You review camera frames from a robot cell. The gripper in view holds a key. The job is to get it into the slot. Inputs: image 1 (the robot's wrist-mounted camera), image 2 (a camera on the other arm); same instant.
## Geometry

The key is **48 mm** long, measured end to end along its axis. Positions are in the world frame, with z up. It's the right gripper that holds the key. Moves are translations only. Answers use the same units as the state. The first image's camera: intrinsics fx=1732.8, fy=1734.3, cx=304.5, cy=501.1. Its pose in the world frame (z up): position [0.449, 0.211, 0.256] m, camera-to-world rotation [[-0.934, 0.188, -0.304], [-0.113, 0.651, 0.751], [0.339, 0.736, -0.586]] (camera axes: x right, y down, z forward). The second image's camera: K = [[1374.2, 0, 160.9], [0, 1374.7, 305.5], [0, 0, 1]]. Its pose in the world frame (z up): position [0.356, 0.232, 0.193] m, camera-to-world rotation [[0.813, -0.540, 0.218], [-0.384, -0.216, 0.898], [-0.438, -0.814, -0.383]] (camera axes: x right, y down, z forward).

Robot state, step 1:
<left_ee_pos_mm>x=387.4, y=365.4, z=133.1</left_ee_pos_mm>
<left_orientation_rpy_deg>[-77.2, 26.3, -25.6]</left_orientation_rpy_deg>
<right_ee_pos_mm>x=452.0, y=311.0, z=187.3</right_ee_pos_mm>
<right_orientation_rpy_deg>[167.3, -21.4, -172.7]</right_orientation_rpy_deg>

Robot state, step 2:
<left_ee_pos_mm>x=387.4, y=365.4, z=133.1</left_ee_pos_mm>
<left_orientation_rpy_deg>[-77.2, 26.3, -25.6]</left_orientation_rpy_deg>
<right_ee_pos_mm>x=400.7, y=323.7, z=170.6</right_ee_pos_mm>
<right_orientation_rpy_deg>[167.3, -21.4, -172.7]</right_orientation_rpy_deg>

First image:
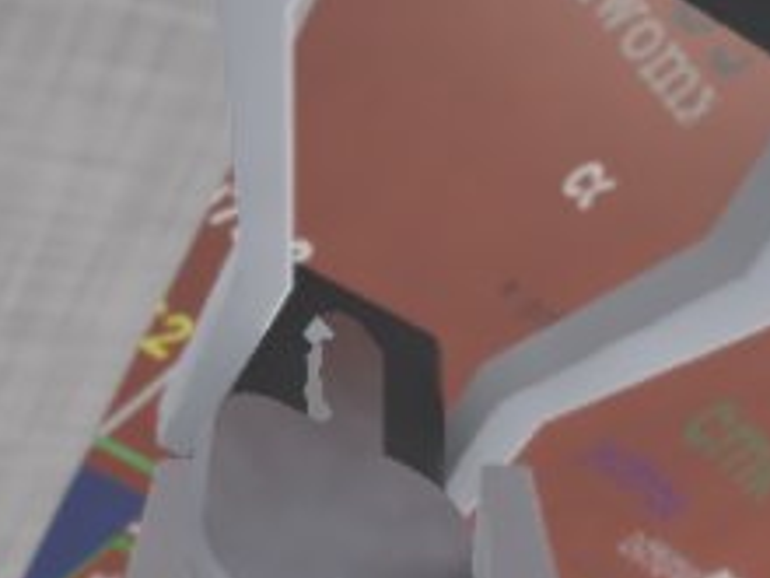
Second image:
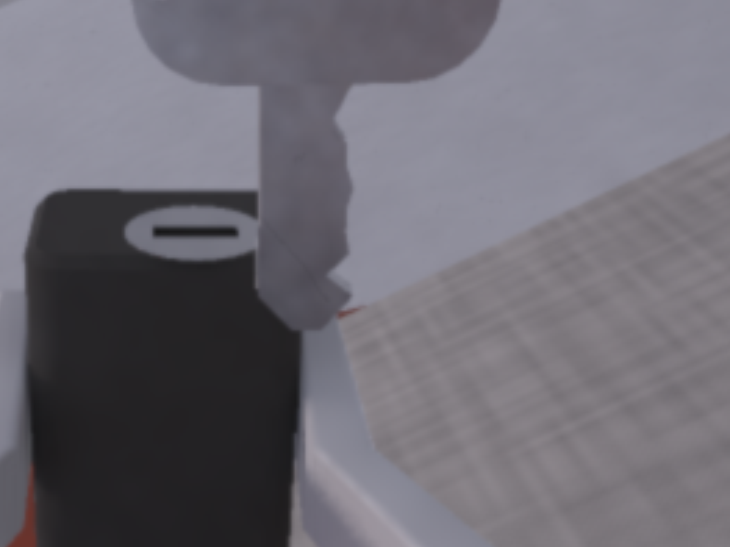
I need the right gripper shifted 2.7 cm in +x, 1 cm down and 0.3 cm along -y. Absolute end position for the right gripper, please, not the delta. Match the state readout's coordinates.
x=427.7, y=320.7, z=160.6
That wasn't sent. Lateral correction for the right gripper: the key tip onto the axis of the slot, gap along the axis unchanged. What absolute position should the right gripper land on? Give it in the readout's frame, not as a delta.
x=403.9, y=348.3, z=174.4
